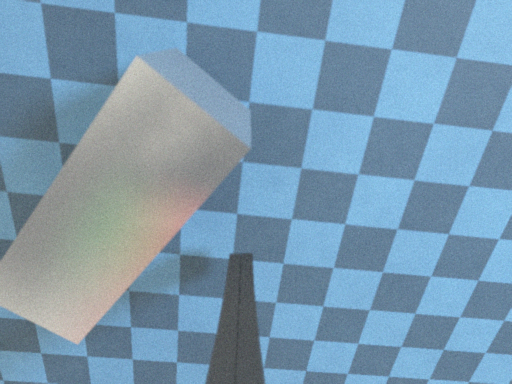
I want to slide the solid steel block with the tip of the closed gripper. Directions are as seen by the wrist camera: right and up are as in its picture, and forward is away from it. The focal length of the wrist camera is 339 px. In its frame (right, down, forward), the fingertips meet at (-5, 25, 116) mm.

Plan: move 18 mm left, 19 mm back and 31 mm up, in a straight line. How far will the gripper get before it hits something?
About 25 mm

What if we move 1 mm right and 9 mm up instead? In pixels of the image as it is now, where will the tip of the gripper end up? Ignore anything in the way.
(244, 237)

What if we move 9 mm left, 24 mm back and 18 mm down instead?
(204, 349)
